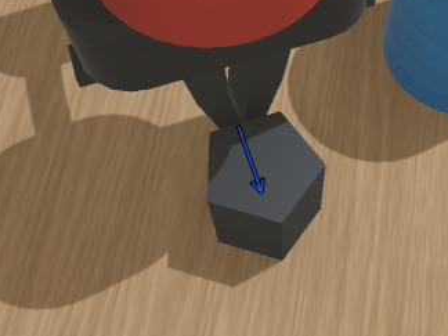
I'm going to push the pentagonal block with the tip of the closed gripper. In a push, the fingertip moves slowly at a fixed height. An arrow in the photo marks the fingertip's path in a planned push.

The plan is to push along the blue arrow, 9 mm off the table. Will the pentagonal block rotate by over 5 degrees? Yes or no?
No

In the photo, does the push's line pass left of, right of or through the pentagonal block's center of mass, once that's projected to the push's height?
Through it

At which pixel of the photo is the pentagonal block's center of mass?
(262, 189)

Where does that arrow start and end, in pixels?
From (238, 126) to (261, 191)
